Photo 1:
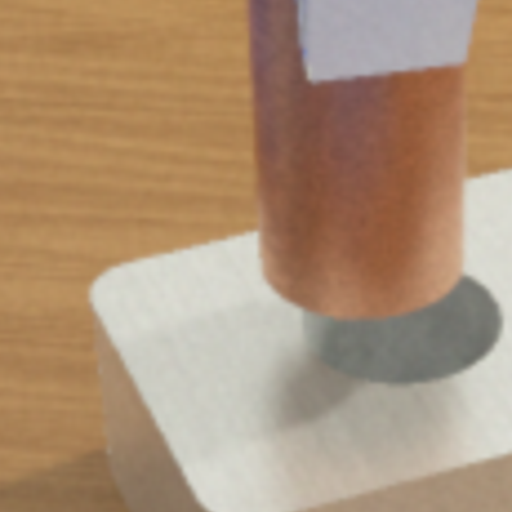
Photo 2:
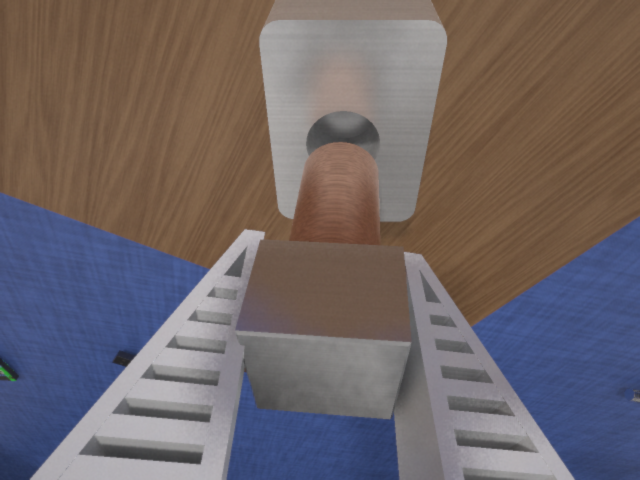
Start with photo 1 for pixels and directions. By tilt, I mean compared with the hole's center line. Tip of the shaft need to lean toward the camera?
No

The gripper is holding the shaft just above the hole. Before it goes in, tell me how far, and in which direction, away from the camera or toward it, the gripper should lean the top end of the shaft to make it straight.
2.1 degrees, toward the camera

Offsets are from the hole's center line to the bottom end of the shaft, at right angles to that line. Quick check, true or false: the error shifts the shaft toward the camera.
True

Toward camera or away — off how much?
1 mm toward the camera.

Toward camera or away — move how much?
1 mm away from the camera.

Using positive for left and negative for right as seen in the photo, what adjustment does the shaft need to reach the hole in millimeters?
-4 mm

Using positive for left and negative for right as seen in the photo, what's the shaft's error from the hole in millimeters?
+4 mm

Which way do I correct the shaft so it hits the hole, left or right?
right
